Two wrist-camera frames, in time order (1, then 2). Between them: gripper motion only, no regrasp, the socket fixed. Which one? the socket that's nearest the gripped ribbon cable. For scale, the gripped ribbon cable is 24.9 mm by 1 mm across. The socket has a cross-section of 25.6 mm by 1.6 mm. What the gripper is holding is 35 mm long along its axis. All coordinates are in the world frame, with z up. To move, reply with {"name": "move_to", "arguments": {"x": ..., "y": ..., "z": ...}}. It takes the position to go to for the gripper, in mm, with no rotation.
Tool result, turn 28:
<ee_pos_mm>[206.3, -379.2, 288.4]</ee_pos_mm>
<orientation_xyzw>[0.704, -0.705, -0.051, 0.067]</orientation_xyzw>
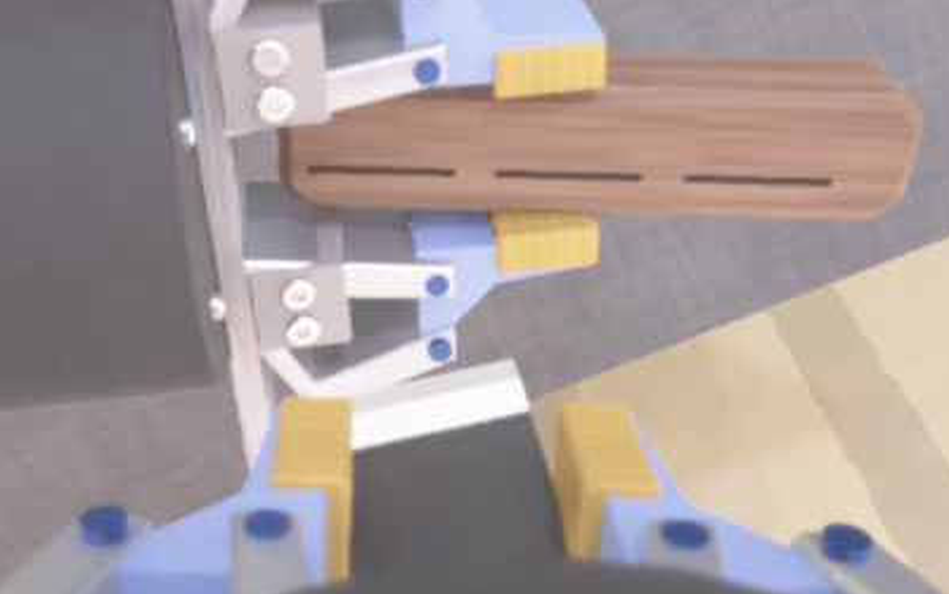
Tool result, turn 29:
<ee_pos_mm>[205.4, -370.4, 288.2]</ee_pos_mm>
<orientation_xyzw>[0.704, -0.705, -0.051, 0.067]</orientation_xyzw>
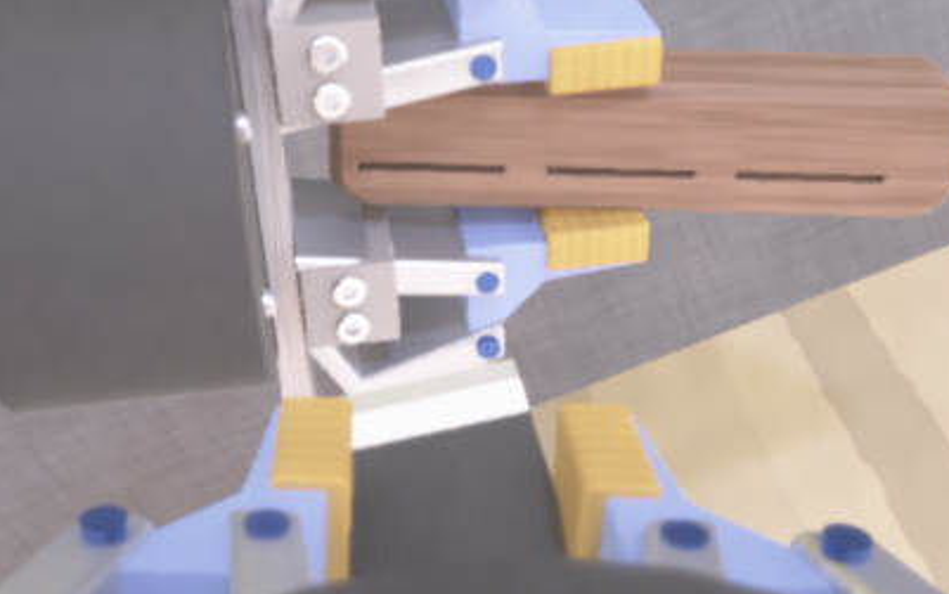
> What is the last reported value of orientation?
[0.704, -0.705, -0.051, 0.067]
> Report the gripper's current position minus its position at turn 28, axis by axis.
[-0.9, 8.8, -0.2]
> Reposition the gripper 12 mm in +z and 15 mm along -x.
{"name": "move_to", "arguments": {"x": 190.4, "y": -370.4, "z": 300.2}}
